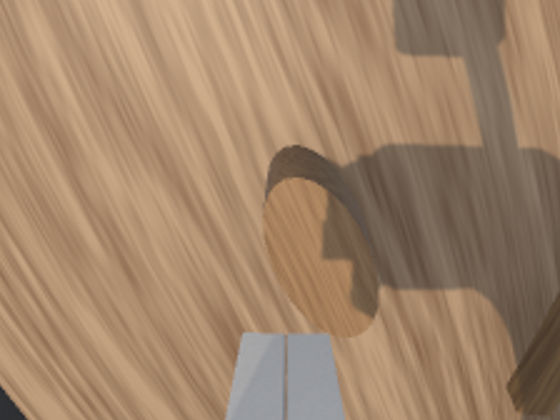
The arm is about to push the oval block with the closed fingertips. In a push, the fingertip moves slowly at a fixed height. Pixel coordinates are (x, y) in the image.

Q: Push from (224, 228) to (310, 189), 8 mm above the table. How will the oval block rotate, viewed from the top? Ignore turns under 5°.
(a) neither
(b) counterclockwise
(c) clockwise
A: c
